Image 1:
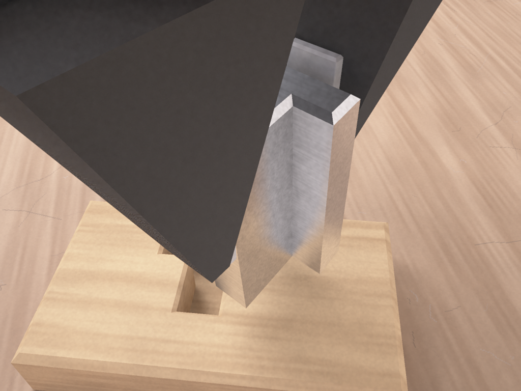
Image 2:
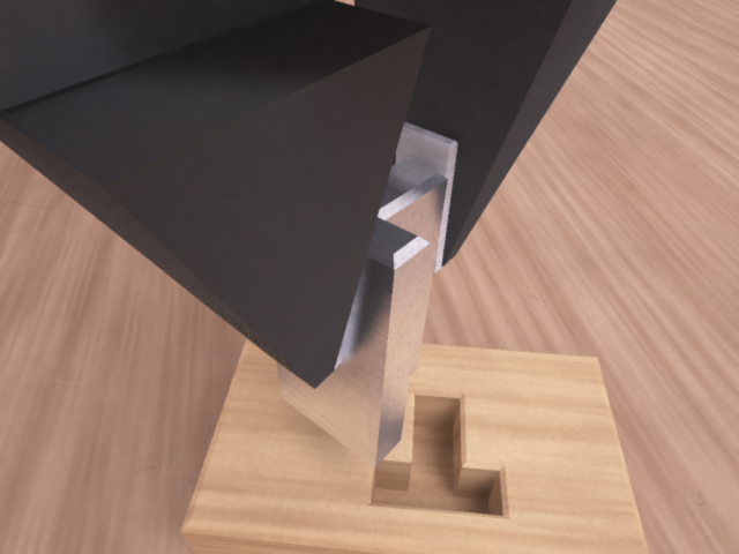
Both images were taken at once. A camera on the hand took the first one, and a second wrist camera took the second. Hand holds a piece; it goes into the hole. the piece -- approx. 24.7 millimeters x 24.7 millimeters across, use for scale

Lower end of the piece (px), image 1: [265, 261]
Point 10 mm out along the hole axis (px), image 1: [203, 243]
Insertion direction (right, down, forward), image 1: [0.00, 0.71, 0.71]

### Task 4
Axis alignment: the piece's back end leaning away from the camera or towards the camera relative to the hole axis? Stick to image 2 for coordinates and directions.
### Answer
Away

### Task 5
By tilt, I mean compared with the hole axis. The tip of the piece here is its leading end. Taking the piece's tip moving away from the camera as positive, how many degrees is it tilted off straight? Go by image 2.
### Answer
-5°
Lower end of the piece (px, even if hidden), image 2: [365, 395]

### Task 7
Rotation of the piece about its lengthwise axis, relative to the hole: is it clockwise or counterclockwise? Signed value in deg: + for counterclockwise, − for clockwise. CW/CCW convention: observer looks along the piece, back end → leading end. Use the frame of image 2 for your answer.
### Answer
-34
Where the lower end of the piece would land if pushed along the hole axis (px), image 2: [365, 421]

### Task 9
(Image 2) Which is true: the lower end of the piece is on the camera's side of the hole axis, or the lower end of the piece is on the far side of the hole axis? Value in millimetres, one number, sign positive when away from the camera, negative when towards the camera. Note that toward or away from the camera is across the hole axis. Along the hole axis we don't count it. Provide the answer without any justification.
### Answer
4
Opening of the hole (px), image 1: [206, 267]
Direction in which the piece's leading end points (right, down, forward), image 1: [0.05, 0.64, 0.77]
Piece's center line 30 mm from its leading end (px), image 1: [259, 179]
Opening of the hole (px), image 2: [437, 446]
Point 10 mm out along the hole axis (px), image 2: [441, 421]
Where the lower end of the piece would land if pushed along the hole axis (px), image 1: [265, 286]
